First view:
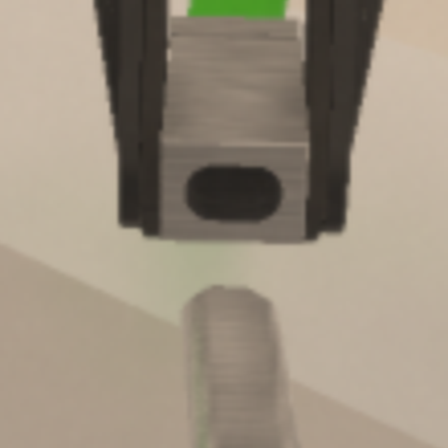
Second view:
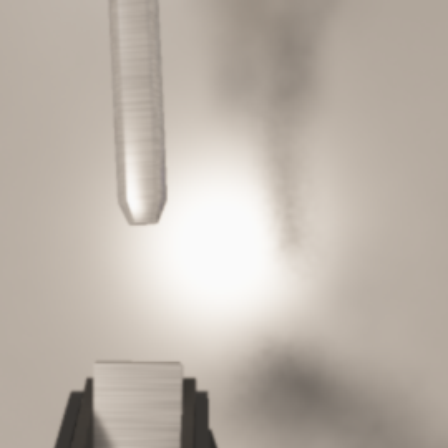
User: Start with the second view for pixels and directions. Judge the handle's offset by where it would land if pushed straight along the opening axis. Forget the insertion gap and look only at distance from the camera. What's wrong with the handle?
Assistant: Too far from the camera.

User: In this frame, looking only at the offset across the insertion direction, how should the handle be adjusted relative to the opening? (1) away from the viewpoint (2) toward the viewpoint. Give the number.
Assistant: 2

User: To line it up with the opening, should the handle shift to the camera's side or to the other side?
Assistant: the camera's side

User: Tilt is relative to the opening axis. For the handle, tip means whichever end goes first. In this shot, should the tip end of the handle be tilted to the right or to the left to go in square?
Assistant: It should be tilted to the left.
